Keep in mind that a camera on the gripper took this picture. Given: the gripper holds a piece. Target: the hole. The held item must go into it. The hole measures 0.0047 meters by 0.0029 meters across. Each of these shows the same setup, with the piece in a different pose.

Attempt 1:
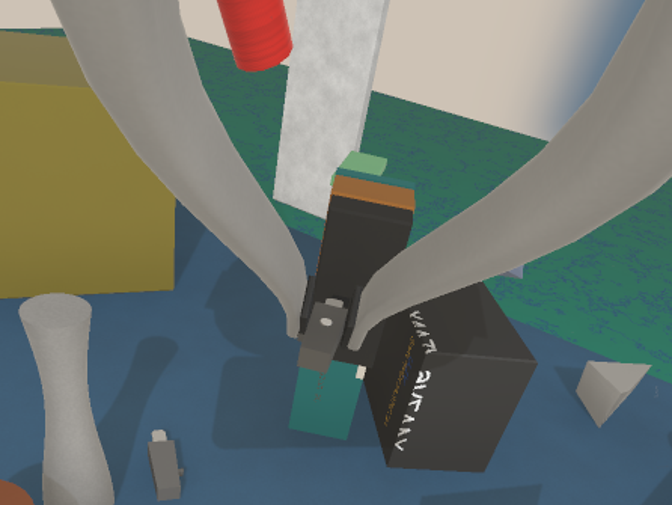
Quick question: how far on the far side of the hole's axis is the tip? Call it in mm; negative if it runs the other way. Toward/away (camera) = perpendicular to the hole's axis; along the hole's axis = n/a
0.0

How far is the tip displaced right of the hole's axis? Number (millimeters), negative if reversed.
-1.3

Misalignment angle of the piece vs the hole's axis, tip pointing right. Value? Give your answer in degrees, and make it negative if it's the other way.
+4.5

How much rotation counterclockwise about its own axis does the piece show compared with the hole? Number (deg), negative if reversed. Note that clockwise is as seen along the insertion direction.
0.0

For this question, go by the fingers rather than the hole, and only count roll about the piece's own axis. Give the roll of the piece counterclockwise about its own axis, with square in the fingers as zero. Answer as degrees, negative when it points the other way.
0.0

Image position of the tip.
[335, 302]

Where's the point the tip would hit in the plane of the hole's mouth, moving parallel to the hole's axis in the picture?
[335, 300]

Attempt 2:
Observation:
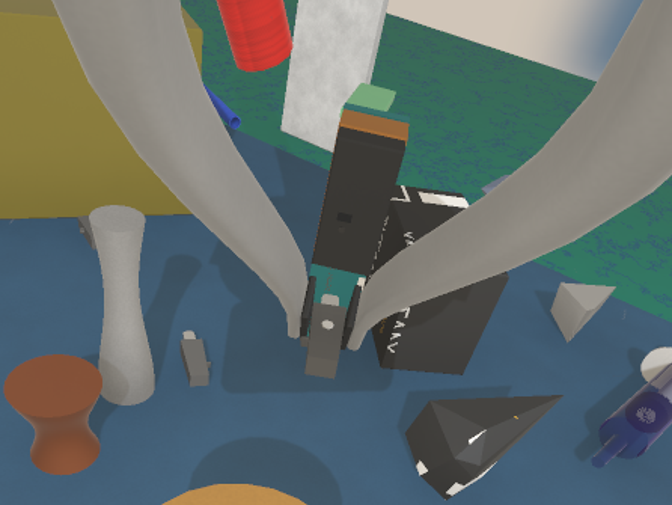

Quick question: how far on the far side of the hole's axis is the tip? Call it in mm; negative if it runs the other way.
-1.0

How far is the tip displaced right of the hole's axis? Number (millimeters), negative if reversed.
+1.1

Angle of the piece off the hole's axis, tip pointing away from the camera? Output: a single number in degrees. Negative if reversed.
-0.2

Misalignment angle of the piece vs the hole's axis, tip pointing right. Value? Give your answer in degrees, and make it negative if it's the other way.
-2.5

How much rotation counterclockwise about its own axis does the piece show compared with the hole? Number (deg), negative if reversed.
+2.6

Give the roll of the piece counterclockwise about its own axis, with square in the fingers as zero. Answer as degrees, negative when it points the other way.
+1.1

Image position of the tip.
[330, 297]

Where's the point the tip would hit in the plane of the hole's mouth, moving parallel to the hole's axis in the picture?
[348, 215]

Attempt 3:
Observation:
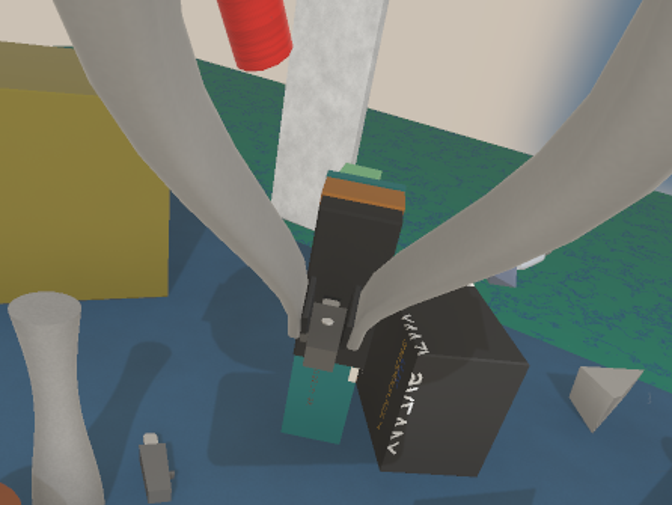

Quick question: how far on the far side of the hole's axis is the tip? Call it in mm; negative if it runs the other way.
0.0

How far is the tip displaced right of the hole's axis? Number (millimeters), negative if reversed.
0.0

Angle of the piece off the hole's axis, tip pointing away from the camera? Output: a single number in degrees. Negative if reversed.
0.0

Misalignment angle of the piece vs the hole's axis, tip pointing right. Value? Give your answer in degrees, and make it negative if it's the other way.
0.0

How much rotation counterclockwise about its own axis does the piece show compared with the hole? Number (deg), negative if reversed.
0.0

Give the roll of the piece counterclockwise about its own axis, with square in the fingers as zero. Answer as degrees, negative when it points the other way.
0.0

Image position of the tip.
[331, 302]

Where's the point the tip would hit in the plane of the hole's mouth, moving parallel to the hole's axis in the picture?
[331, 301]

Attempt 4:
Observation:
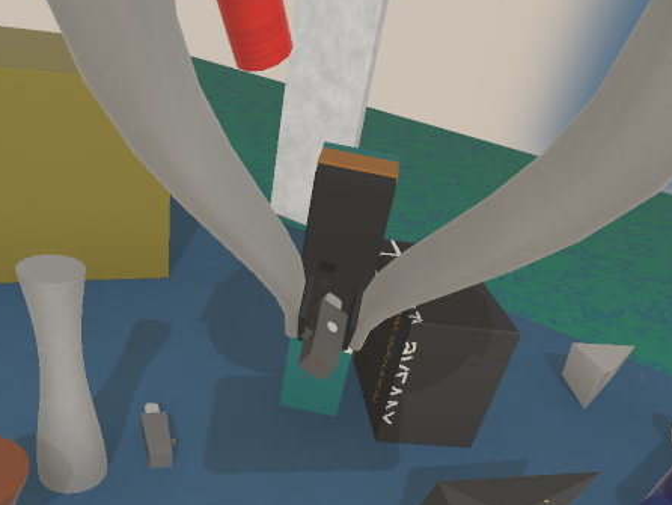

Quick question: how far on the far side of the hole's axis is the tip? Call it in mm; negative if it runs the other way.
+3.2

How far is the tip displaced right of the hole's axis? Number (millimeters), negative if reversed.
+3.2

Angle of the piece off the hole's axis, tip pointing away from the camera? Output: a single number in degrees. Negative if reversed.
-7.3

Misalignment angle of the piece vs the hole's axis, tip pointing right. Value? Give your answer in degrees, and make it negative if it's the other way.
+0.7

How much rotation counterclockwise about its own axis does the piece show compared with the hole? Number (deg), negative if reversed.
-26.2

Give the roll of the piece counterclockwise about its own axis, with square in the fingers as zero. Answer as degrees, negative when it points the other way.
-26.2

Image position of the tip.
[332, 297]

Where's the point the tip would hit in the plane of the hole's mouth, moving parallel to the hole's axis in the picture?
[336, 280]

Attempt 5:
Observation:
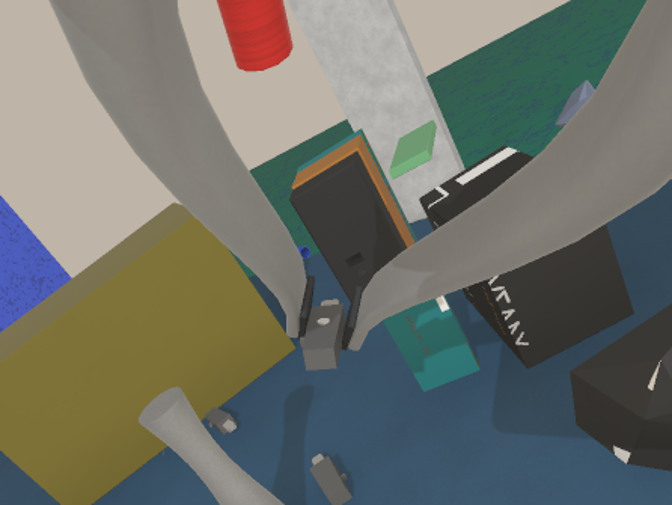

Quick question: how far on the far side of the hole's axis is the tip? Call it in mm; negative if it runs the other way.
+3.8

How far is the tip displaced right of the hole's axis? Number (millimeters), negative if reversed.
-4.8

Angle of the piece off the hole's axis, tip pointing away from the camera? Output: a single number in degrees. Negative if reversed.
+1.5

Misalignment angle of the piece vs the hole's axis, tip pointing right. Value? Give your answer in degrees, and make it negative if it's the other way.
+0.8

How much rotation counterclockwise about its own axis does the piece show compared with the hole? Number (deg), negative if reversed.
-22.1

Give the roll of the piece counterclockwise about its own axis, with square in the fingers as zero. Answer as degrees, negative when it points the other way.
+18.3

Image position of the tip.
[331, 302]

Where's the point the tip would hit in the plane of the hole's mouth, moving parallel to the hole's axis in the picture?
[336, 270]

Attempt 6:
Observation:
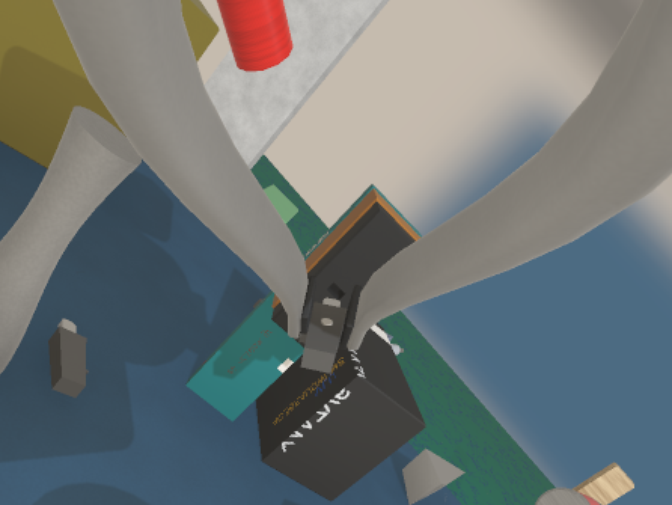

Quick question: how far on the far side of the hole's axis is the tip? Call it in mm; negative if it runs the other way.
-1.2

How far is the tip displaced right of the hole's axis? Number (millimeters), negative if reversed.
-1.2

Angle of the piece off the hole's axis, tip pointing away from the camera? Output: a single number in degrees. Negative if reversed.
-6.6

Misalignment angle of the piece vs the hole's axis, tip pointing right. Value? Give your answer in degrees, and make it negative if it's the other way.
+7.0

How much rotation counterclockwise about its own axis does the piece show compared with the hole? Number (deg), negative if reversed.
+33.4

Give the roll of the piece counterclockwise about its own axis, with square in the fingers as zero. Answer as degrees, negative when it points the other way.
0.0

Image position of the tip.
[332, 301]

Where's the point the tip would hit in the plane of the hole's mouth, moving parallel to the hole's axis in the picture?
[331, 288]

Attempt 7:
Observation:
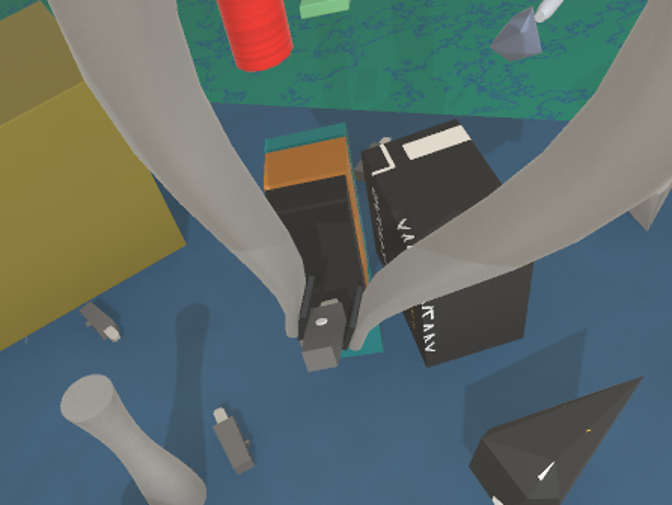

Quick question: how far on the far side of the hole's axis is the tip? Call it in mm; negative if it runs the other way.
-1.7

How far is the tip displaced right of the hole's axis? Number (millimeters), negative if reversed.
+4.6

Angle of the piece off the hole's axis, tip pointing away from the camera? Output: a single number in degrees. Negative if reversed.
+21.0

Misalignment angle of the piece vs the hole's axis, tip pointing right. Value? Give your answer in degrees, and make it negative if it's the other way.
+6.3

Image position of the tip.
[331, 302]

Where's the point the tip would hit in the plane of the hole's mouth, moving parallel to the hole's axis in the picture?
[330, 274]

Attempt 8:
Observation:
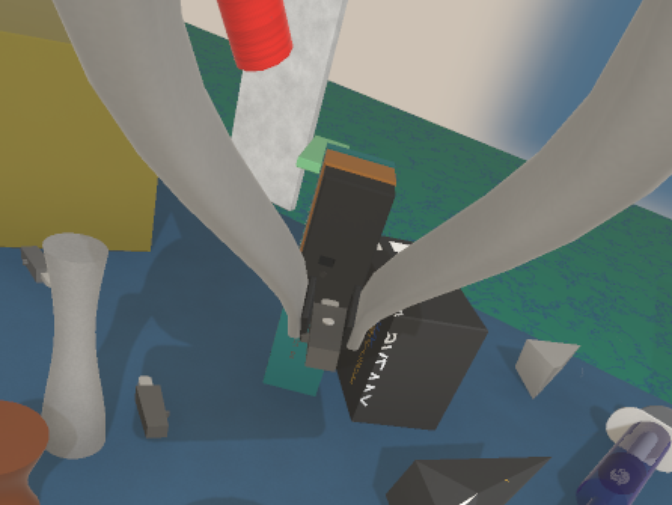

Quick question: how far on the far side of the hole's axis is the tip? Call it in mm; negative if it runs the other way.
-0.4

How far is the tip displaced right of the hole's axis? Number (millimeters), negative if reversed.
+2.1

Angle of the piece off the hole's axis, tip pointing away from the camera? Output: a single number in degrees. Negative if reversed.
+2.0

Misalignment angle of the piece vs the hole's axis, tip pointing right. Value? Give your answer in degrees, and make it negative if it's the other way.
+1.3

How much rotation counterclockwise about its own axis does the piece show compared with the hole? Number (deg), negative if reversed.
+5.8

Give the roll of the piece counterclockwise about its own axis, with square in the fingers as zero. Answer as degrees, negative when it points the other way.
0.0

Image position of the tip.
[330, 302]

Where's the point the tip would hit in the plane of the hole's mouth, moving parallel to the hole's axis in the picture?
[333, 261]
